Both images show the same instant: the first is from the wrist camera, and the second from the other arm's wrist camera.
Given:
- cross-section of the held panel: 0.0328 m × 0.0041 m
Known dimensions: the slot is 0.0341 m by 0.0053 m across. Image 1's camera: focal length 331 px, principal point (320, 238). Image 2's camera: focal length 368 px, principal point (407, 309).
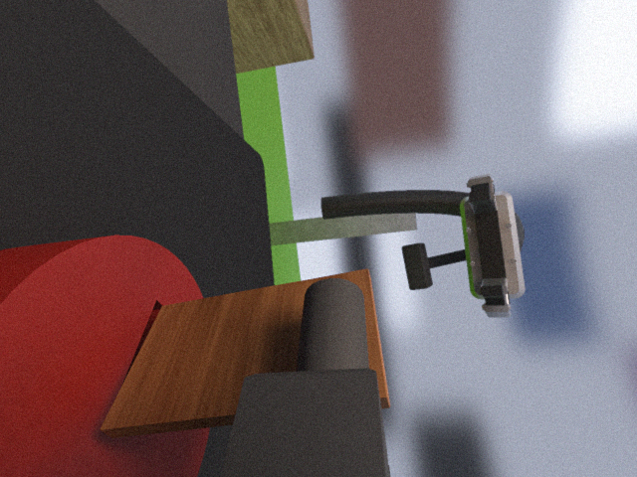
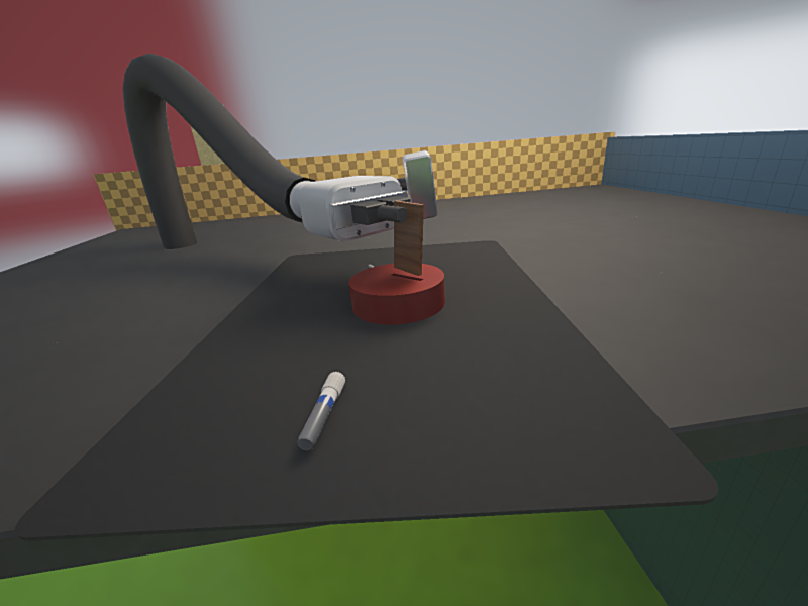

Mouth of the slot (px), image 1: (139, 361)
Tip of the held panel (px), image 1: (140, 362)
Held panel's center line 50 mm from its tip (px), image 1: (337, 332)
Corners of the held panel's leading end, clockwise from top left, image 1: (161, 305), (169, 315), (111, 438), (98, 430)
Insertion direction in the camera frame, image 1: [-0.98, 0.11, 0.15]
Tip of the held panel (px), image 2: (407, 271)
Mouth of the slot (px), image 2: (406, 276)
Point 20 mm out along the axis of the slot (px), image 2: (405, 254)
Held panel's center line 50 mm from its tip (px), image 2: (408, 213)
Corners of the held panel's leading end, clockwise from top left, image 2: (393, 267), (397, 266), (421, 275), (418, 276)
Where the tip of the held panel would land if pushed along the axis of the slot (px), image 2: (407, 275)
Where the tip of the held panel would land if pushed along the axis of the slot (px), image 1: (126, 363)

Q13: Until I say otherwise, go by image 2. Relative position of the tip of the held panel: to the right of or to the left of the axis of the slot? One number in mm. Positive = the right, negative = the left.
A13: 0.9

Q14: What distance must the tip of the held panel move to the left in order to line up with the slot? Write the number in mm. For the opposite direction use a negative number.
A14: 0.9

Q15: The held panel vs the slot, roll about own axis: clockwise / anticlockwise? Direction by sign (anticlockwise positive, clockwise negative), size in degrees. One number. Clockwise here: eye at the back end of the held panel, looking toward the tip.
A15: -10

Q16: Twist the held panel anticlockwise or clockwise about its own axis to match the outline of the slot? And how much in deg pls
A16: Anticlockwise, 10 degrees

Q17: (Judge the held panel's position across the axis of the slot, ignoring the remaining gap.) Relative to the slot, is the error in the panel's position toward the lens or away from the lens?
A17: Away from the lens

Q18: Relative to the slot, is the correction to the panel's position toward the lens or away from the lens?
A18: Toward the lens

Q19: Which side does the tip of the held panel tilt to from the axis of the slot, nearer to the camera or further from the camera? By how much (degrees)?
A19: Nearer, 2 degrees

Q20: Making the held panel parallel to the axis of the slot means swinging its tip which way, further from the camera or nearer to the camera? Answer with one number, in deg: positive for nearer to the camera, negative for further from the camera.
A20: -2

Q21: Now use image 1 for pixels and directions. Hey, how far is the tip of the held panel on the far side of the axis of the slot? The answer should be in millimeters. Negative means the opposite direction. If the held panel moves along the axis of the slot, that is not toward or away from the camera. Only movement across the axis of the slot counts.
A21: -4.4
